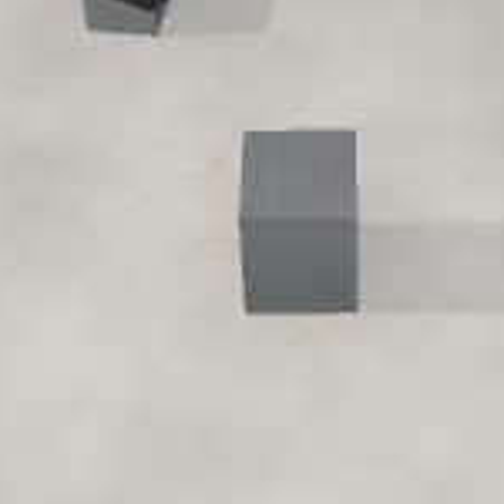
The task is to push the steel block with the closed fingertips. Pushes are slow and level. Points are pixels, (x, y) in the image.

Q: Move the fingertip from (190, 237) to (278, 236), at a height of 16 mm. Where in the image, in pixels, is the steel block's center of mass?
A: (300, 221)

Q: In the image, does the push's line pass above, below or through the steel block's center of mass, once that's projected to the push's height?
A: Through it

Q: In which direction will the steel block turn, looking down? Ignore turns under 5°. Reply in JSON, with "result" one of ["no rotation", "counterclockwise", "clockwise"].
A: {"result": "no rotation"}
